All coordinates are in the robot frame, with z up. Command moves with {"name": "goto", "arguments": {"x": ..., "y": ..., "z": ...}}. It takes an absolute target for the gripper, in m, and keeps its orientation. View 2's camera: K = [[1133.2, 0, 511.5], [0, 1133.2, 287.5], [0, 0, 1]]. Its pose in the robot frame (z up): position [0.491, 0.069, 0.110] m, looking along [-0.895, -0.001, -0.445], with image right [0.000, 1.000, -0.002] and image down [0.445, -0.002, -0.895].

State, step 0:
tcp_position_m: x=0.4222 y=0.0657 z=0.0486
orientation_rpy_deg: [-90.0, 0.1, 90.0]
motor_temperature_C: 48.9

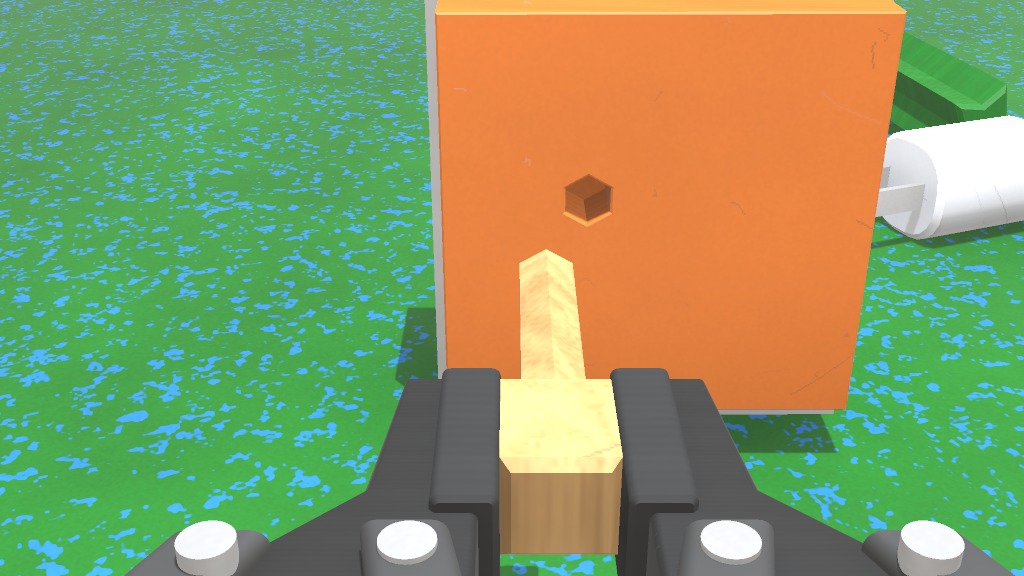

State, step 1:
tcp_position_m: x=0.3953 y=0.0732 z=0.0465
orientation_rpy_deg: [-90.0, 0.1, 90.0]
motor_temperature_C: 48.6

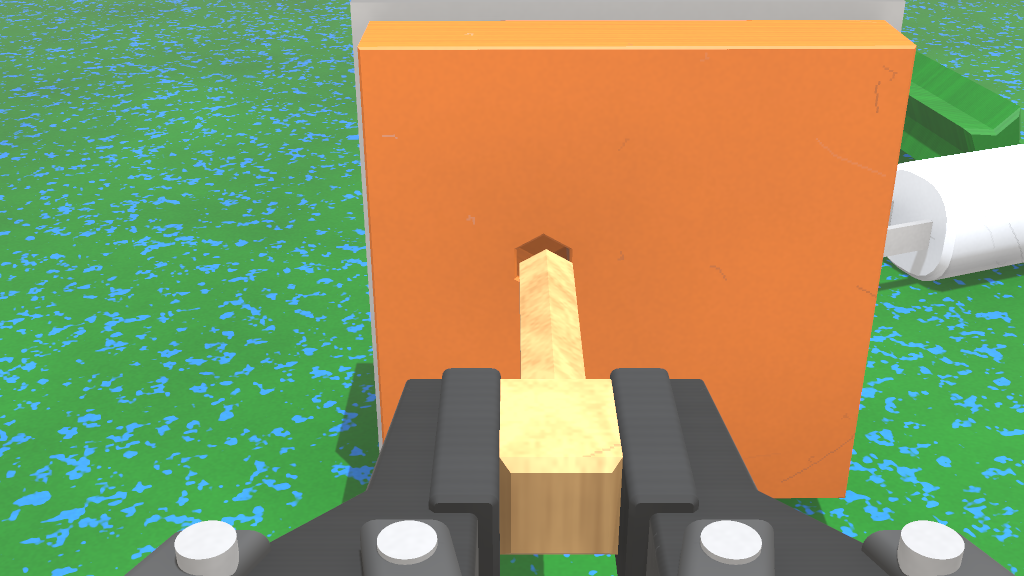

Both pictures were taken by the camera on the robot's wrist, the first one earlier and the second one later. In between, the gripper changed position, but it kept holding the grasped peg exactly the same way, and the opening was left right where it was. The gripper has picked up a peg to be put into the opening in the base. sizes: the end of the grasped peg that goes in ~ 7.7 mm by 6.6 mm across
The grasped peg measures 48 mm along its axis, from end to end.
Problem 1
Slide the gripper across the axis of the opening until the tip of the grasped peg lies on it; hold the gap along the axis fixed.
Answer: {"name": "goto", "arguments": {"x": 0.3953, "y": 0.0730, "z": 0.0459}}
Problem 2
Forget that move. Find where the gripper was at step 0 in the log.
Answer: x=0.4222 y=0.0657 z=0.0486
